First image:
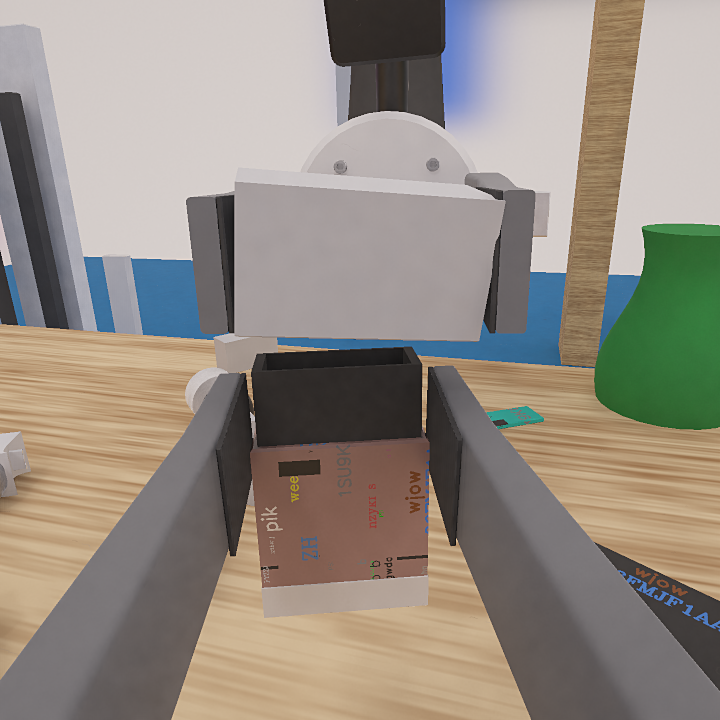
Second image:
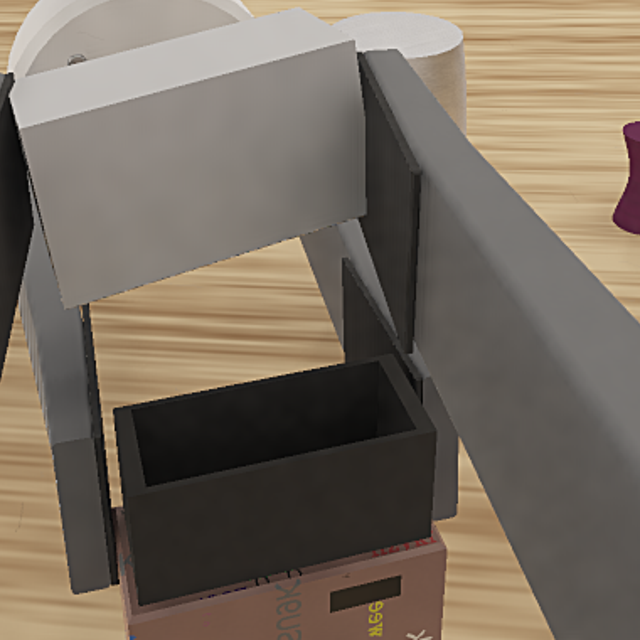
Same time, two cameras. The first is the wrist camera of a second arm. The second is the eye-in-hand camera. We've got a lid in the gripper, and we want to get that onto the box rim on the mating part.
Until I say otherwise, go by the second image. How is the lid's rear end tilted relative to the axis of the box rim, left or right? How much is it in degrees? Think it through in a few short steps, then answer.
Leading end at [207, 228]
20 mm back along its center line: [180, 92]
If it were straight, that would be at [199, 96]
The difference has a component of 19.6 px left
At about 7.78 px/mm, that's 19.6 / 7.78 = 2.5 mm
Its rear end leans asin(2.5 / 20) = 7° that way, so its leading end points right
=> 7° left
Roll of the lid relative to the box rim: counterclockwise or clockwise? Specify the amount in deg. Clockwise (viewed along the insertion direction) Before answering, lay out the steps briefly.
Across its leading end, its midline runs from [54, 275] to [347, 185]
Matched to the box rim, that would run from [53, 268] to [353, 190]
So it's rolled about 5° counterclockwise
=> 5° counterclockwise
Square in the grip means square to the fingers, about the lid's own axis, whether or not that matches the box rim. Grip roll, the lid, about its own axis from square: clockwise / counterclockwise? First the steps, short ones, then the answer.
Across its leading end, its midline runs from [54, 275] to [347, 185]
Square in the fingers, that would run from [54, 255] to [359, 201]
So it's rolled about 14° counterclockwise
=> Counterclockwise
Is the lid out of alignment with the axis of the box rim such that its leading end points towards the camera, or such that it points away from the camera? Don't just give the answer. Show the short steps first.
If it were straight, the lid would be seen about 56° from end-on
It's seen about 62° from end-on
Its rear end leans 62 - 56 = 6° away from the camera, so its leading end points towards the camera
=> Towards
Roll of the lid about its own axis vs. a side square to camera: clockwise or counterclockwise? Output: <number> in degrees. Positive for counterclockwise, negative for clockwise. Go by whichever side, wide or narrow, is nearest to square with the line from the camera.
11
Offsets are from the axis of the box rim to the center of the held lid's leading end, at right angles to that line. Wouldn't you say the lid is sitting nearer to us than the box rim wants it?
No
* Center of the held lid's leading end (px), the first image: [353, 320]
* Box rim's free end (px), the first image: [336, 358]
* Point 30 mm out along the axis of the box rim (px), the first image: [331, 223]
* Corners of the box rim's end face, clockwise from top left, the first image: [256, 353], [411, 346], [422, 364], [250, 372]
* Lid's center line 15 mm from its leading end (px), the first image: [360, 239]
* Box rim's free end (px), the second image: [271, 419]
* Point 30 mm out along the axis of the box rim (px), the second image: [265, 208]
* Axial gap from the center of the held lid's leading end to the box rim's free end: 14.0 mm
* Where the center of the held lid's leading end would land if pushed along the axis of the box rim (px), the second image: [211, 312]
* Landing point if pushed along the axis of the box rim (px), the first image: [355, 391]
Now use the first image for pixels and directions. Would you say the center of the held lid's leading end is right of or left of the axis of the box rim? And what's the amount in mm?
3.7 mm right
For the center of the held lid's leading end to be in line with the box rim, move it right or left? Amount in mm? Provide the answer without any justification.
3.7 mm left
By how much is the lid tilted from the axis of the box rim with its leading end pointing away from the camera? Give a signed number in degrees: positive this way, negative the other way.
6
